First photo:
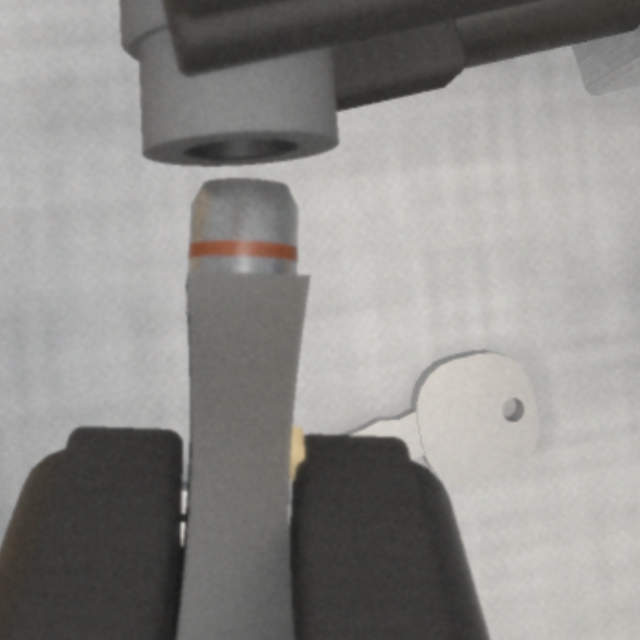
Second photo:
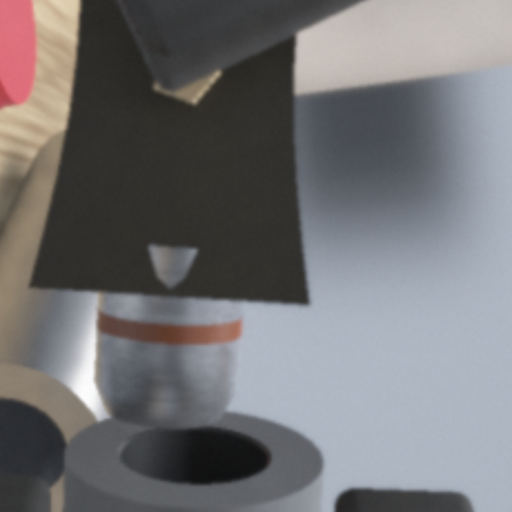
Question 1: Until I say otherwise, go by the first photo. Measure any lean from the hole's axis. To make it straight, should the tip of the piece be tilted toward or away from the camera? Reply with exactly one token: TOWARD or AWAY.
TOWARD
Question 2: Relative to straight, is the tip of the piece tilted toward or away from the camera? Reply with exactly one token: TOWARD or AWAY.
AWAY
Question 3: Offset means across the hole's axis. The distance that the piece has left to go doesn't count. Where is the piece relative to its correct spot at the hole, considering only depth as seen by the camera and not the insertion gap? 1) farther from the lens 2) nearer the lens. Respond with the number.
1
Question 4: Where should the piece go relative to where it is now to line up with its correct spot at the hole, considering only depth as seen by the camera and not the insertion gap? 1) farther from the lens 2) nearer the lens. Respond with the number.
2
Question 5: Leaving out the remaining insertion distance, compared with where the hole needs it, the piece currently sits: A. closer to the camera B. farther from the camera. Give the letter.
B
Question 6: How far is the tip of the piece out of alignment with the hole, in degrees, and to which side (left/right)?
5 degrees, right
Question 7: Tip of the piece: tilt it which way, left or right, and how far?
5° to the left
